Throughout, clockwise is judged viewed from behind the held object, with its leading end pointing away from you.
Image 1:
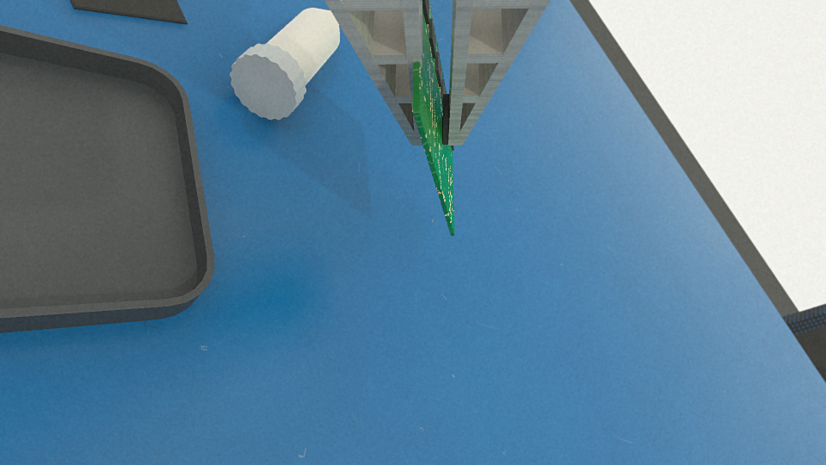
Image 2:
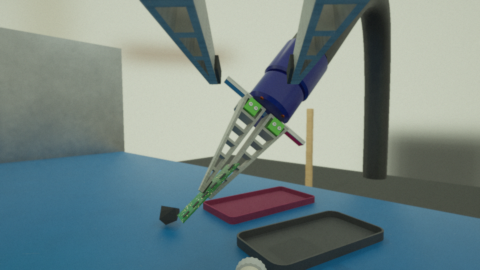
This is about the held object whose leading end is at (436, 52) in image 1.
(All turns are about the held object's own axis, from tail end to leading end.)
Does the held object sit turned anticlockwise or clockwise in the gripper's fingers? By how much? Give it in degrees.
anticlockwise, 7.6°
